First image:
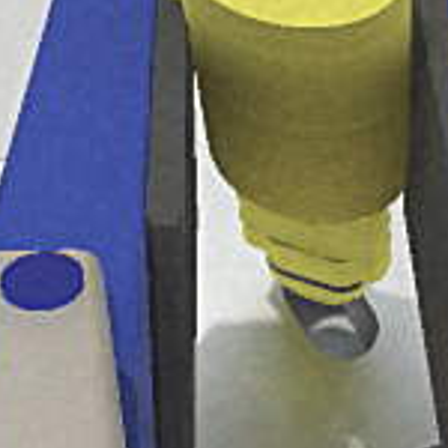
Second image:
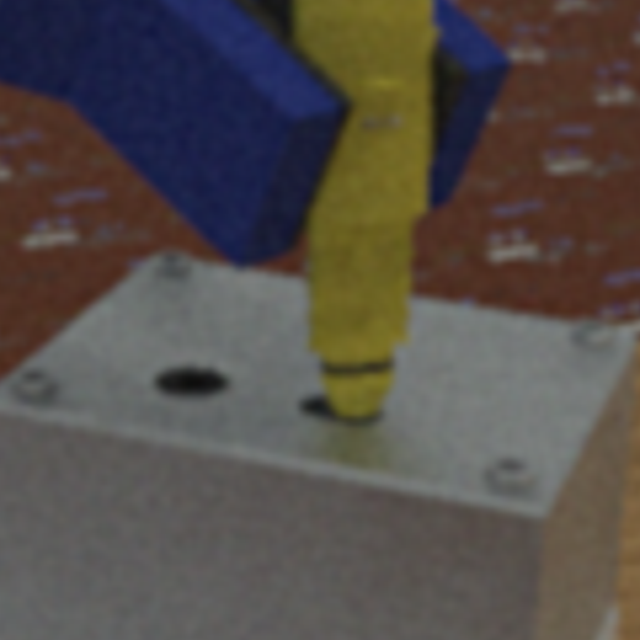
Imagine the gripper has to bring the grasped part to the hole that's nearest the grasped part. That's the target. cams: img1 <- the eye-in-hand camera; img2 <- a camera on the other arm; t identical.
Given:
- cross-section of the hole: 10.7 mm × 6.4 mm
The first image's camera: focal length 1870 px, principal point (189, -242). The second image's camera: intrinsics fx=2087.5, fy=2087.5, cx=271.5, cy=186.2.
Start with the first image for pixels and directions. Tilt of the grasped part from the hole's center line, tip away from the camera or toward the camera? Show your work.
If it were straight, the grasped part would be seen about 29° from end-on
It's seen about 24° from end-on
Its top leans 29 - 24 = 5° toward the camera, so its tip points away from the camera
Answer: away
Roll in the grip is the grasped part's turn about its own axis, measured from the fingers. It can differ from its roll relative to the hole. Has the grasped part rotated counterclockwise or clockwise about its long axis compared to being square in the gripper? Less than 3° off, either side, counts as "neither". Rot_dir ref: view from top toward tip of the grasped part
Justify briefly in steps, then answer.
Across its tip, its midline runs from (291, 275) to (348, 294)
Square in the fingers, that would run from (289, 286) to (350, 283)
So it's rolled about 21° clockwise
Answer: clockwise
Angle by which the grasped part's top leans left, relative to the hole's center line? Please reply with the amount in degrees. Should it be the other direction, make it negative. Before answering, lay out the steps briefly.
Tip at (320, 284)
30 mm back along its center line: (305, 123)
If it were straight, that would be at (320, 94)
The difference has a component of 15.2 px left
At about 12.84 px/mm, that's 15.2 / 12.84 = 1.2 mm
Its top leans asin(1.2 / 30) = 2° that way, so its tip points right
Answer: 2
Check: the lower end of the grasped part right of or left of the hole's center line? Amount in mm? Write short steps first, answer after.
Tip at (320, 284), hole at (330, 306)
Gap along the axis ≈ 0.3 mm
Pushed straight in, it lands at (320, 286)
Its miss has a component of 10.3 px left
Scale that way ≈ 11.19 px/mm
Offset = 10.3 / 11.19 = 0.9 mm
Answer: left, 0.9 mm
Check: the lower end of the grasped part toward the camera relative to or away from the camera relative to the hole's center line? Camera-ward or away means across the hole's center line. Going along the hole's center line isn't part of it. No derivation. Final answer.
away
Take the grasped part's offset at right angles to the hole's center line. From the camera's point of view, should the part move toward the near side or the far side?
Toward the near side.
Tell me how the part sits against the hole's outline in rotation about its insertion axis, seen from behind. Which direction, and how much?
Counterclockwise, 41 degrees
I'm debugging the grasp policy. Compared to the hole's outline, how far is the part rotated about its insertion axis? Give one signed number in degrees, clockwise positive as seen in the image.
-41°
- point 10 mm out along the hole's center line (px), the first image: (330, 249)
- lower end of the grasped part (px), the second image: (357, 411)
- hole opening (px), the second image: (341, 409)
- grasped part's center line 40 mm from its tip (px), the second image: (362, 89)
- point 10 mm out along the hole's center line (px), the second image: (344, 334)
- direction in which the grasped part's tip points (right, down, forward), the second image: [0.00, 0.97, 0.24]
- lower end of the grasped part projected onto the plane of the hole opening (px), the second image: (357, 413)
